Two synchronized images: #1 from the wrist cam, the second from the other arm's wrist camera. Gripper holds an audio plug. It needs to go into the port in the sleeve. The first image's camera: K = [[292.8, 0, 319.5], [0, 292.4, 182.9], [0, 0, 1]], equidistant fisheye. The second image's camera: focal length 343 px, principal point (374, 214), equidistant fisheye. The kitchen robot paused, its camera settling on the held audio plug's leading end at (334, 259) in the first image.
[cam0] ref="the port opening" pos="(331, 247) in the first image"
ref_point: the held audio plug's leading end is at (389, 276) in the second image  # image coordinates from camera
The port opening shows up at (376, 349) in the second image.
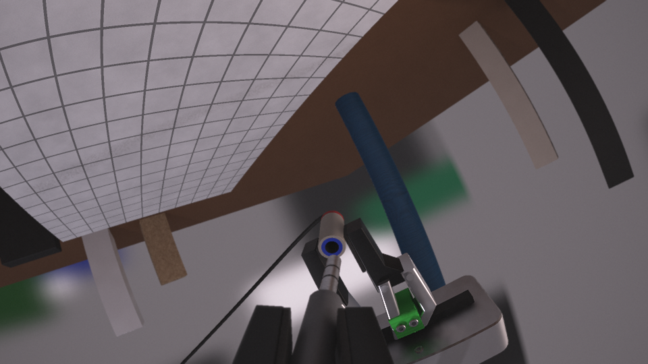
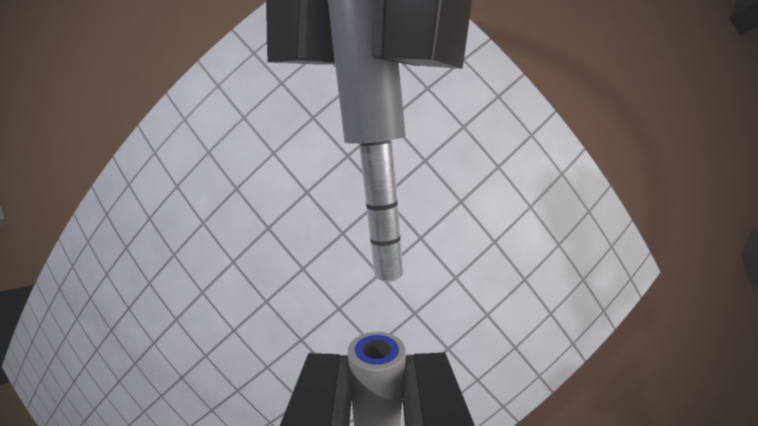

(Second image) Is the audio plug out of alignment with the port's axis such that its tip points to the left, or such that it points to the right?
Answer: Right
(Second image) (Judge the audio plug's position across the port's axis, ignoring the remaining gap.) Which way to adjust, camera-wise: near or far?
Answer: Near.
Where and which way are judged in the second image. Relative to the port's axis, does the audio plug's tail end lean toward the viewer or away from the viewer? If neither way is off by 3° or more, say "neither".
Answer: neither
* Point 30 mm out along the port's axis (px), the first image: (331, 280)
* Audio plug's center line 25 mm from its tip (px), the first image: (327, 294)
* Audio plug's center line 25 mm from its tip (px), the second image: (377, 163)
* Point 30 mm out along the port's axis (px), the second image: (376, 237)
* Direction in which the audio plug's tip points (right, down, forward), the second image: [0.10, 0.94, 0.33]
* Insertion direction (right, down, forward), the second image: [0.01, 0.93, 0.36]
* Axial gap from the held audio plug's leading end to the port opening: 19 mm
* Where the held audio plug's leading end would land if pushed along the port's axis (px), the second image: (388, 341)
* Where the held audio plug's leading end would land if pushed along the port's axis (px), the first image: (334, 240)
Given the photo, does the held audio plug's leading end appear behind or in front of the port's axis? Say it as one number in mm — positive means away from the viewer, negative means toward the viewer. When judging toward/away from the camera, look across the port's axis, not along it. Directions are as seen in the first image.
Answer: -4
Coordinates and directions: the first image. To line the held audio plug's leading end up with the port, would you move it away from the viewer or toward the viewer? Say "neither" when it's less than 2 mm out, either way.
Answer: Away
